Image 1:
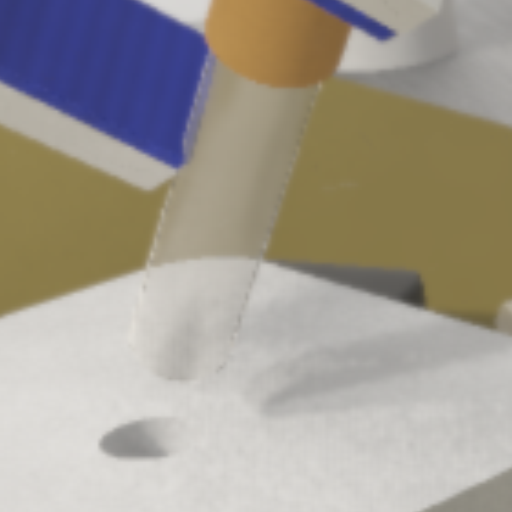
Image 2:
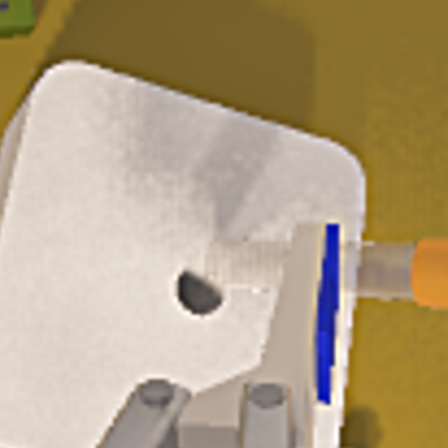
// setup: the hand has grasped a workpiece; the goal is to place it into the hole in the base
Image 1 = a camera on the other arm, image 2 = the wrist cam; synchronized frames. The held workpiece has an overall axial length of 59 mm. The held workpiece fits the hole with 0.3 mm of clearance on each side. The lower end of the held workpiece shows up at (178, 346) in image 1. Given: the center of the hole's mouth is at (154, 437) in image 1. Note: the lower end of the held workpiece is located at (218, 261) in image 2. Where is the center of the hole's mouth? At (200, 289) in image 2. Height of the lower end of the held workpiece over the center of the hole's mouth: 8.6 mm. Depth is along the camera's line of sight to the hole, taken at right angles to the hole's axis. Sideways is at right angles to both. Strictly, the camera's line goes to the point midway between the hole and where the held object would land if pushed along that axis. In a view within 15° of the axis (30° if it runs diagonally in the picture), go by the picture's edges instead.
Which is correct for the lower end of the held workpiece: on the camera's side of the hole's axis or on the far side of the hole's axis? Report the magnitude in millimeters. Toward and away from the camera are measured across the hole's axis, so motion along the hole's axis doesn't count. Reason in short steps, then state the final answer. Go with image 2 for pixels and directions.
Image 2: tip at (218, 261), hole at (200, 289)
Image 1: tip at (178, 346), hole at (154, 437)
Let g be the gap along the axis, d the offset away from image 2's camera, and s the offset downward in image 2
s ≈ -3.7 mm
In image 2 it looks 5.6 mm out along the axis: 0.4 g + 0.92 d + 0.02 s = 5.6
In image 1 it looks 9.0 mm out along the axis: 0.92 g - 0.13 d - 0.37 s = 9.0
Solving: g = 8.6 mm, d = 2.4 mm
Answer: 2.4 mm to the far side

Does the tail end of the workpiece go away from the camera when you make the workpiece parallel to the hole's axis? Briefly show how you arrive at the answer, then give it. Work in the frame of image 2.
Tip at (218, 261)
30 mm back along its center line: (351, 268)
If it were straight, that would be at (283, 229)
The difference has a component of 58.2 px away from the camera
At about 4.85 px/mm, that's 58.2 / 4.85 = 12.0 mm
Its tail end leans asin(12.0 / 30) = 24° that way, so its tip points towards the camera
Answer: no

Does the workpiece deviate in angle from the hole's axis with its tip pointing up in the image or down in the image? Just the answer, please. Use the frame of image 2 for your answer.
up

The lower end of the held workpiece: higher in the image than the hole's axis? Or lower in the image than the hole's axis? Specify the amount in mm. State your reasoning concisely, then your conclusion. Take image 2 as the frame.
Tip at (218, 261), hole at (200, 289)
Gap along the axis ≈ 8.6 mm
Pushed straight in, it lands at (202, 269)
Its miss has a component of 17.9 px up in the image
Scale that way ≈ 4.88 px/mm
Offset = 17.9 / 4.88 = 3.7 mm
Answer: 3.7 mm higher
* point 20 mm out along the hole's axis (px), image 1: (129, 255)
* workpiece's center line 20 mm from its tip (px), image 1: (218, 219)
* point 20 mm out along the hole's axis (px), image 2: (239, 272)
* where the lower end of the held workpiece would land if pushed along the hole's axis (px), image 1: (188, 422)

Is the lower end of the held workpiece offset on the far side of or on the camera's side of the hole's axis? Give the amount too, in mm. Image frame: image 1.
2.7 mm to the far side

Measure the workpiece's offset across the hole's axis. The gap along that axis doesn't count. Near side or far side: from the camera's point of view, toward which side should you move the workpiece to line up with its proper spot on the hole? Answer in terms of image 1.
Near side
